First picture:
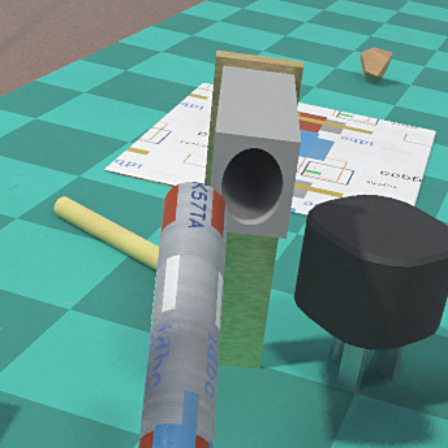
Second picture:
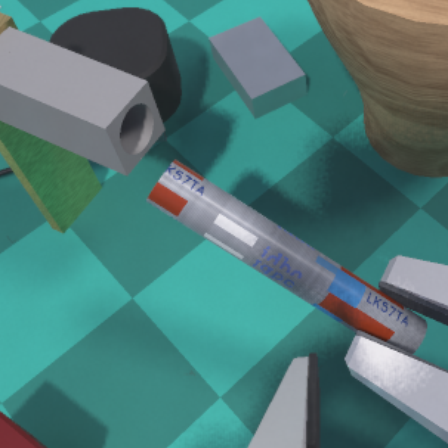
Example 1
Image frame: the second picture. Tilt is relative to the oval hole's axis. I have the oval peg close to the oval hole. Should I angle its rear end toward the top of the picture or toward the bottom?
Top

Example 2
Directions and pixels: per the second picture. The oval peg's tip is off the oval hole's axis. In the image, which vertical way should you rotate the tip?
Down

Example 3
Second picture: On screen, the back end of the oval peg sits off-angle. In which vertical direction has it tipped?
Down

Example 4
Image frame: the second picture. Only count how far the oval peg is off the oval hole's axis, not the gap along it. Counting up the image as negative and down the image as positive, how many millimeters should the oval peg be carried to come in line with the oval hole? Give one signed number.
-8 mm

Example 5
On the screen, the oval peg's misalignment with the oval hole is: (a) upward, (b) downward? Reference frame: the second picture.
(b) downward

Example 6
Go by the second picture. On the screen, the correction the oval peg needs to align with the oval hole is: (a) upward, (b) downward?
(a) upward

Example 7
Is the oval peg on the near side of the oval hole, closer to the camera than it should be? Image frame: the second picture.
Yes

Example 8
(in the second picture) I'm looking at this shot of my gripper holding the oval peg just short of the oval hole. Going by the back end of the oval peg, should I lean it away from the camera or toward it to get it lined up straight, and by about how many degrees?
Toward the camera, 25°

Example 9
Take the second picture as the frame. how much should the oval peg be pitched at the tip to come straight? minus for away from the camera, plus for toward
-25°
